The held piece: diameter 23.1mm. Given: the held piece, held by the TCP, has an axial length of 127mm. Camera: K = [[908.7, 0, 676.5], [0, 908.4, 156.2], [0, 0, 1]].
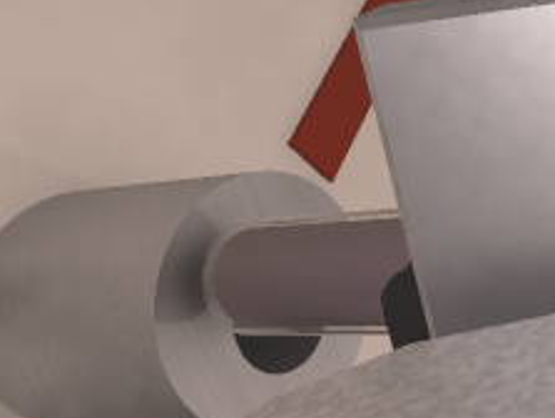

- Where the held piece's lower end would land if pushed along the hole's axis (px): (224, 278)
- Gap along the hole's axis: 7.6 mm
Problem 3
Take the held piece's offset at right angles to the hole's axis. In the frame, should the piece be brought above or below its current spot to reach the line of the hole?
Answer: Below
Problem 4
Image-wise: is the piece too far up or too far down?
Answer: Too far up
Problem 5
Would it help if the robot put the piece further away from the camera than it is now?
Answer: Yes
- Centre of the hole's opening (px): (282, 314)
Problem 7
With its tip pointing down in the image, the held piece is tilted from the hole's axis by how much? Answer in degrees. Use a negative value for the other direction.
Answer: 0
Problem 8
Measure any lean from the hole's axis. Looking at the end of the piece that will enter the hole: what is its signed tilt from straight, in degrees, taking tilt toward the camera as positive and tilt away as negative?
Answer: -2°
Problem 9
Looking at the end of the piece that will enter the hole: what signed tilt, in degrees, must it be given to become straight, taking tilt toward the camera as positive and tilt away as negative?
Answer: 2°
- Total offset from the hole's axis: 17.1 mm
